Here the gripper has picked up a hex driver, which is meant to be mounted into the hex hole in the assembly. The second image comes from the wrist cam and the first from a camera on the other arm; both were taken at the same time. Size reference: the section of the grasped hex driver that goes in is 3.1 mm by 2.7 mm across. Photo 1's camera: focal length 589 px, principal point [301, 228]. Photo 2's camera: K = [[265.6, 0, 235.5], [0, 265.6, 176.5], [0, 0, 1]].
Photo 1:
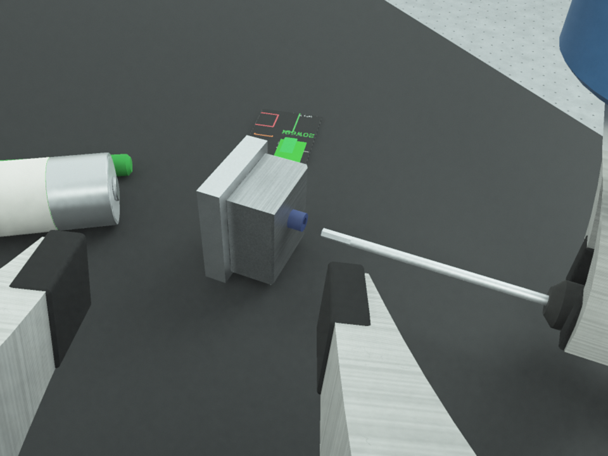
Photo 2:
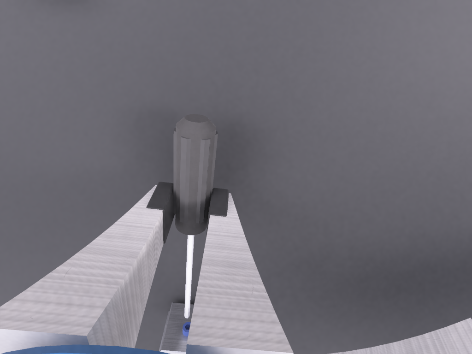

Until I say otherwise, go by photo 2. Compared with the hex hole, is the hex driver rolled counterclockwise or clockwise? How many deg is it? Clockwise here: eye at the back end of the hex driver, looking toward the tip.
Hard to tell from this view: somewhere between 10° clockwise and 26° counterclockwise. I'd look again from closer, or from another side.

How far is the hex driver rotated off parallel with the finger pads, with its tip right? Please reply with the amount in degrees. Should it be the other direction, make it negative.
0

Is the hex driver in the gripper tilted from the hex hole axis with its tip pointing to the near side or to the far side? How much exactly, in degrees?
0°

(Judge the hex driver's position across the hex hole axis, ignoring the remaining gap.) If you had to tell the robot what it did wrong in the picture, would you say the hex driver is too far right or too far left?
I'd say it's too far left.

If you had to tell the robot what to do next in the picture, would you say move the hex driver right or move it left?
I'd say move it right.

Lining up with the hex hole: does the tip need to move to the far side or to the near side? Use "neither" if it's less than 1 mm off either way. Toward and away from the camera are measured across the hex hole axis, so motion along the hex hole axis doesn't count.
near side
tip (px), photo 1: [322, 232]
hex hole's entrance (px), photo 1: [304, 222]
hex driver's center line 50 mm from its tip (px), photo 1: [477, 279]
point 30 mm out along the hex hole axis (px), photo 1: [394, 249]
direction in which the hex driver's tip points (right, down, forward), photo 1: [-0.92, -0.28, 0.27]
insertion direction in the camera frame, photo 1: [-0.92, -0.28, 0.27]
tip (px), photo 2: [186, 316]
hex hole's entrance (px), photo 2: [187, 326]
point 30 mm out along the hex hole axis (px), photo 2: [189, 296]
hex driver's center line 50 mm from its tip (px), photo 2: [189, 258]
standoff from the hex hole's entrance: 0.58 cm
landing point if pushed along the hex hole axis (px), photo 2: [186, 321]
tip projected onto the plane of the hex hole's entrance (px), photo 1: [305, 227]
